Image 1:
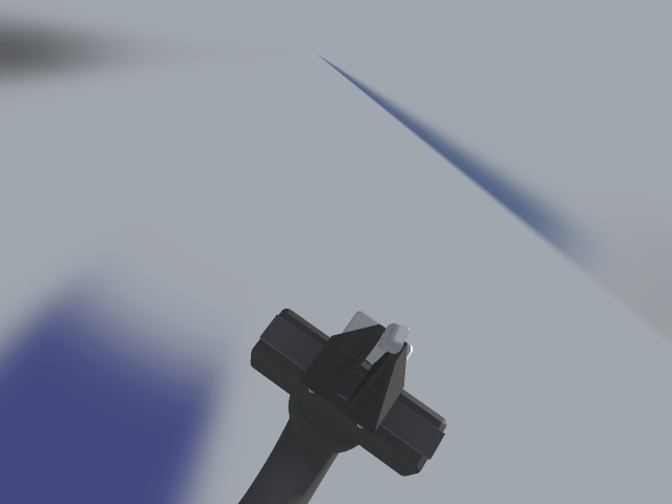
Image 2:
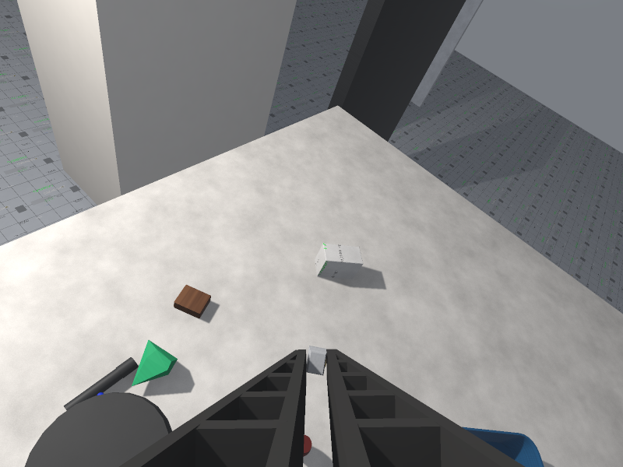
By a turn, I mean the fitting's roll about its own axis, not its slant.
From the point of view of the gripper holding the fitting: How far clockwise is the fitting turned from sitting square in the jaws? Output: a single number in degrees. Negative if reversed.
11
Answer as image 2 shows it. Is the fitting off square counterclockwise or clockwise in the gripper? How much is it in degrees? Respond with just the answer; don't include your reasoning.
Clockwise, 11°
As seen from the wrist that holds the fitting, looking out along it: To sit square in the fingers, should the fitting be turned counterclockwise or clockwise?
Counterclockwise
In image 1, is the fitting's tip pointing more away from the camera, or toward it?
Toward
